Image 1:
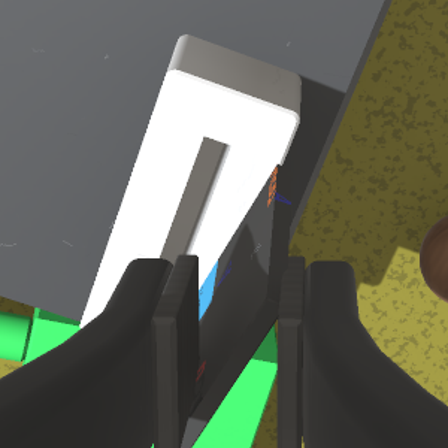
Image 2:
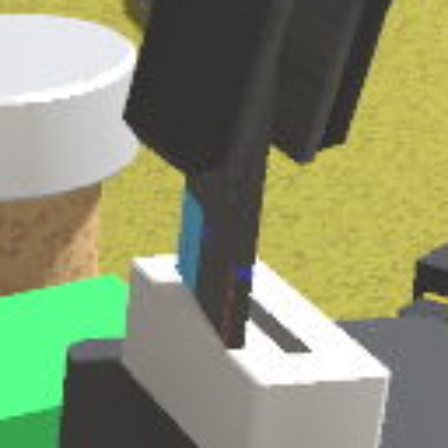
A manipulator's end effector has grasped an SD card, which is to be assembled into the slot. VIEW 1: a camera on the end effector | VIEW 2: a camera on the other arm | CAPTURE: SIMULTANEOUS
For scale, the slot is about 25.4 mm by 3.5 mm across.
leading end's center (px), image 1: (236, 244)
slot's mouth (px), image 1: (184, 229)
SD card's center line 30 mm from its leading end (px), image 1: (218, 381)
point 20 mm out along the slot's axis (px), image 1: (165, 312)
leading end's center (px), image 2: (208, 308)
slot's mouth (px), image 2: (254, 311)
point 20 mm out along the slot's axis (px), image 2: (275, 147)
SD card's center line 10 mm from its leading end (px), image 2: (217, 226)
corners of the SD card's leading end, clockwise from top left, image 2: (175, 270), (192, 270), (243, 349), (225, 349)
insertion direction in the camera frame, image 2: [-0.05, 0.90, 0.44]
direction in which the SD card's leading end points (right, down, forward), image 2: [-0.05, 0.90, 0.44]
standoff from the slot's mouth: 1 mm
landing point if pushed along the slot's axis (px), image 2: (207, 318)
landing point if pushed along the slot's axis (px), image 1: (237, 239)
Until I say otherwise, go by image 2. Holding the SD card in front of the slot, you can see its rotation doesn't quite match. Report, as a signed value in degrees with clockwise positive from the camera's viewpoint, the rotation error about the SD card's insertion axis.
+9.3 degrees
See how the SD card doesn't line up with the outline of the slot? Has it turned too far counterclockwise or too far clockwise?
clockwise
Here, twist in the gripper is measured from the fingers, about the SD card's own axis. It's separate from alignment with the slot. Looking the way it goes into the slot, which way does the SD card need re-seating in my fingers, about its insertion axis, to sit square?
Counterclockwise
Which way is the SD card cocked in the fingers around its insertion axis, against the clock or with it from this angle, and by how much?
With the clock, 29.6°
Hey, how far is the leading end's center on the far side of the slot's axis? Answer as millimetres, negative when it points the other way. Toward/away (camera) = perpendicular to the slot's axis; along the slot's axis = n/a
-4
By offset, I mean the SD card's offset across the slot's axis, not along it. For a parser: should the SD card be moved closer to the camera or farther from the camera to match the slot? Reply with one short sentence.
It should be moved farther from the camera.
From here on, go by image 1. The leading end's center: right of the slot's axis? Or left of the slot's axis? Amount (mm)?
right, 7 mm
